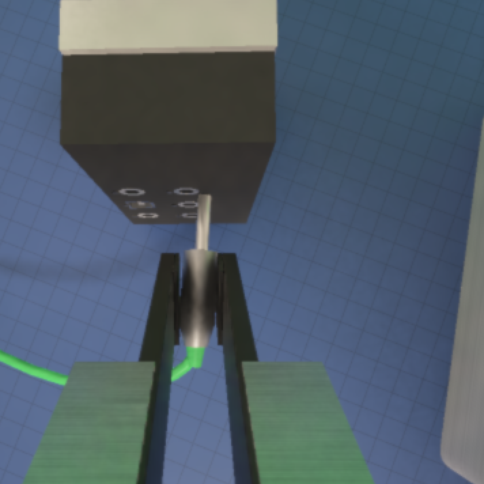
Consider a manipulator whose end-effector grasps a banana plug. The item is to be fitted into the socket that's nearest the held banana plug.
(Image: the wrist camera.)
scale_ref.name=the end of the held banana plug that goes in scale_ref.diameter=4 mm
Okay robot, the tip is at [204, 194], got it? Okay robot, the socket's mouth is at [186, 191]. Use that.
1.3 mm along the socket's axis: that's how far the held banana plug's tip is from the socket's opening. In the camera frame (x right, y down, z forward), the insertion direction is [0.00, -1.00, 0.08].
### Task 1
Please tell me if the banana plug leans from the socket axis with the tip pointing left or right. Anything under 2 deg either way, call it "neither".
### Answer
Right
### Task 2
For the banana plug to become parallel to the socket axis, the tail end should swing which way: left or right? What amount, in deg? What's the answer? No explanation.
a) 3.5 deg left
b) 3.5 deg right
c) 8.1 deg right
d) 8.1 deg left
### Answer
b
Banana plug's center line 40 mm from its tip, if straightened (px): [205, 324]
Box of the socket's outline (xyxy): [178, 189, 193, 193]
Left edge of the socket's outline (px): [178, 191]
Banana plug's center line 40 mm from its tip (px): [196, 324]
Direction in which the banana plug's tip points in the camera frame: [0.06, -1.00, 0.07]
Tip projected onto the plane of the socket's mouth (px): [204, 190]
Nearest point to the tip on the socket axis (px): [186, 195]
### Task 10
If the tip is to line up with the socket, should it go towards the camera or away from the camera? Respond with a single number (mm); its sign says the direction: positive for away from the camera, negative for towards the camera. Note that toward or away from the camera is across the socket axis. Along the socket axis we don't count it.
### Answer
+1.5
